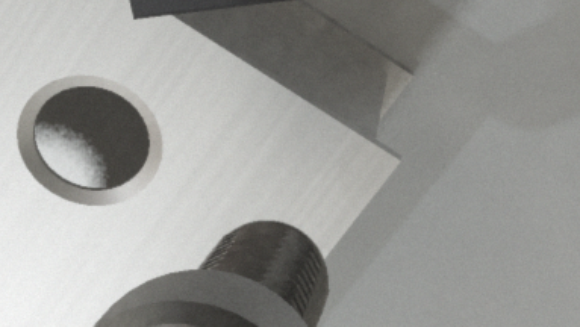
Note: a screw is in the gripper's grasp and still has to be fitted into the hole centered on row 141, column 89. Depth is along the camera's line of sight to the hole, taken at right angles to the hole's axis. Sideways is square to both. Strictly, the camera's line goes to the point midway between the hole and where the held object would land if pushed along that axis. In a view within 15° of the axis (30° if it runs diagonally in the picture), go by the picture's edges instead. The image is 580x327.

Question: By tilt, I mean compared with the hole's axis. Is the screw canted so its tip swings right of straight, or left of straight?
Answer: Right

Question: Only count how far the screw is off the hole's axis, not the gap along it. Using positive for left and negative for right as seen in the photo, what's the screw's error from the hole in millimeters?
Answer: -28.4 mm

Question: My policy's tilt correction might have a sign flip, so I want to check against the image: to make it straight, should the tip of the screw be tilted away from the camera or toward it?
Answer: The tip should be tilted toward the camera.

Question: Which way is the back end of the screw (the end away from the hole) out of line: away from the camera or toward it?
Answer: Toward it
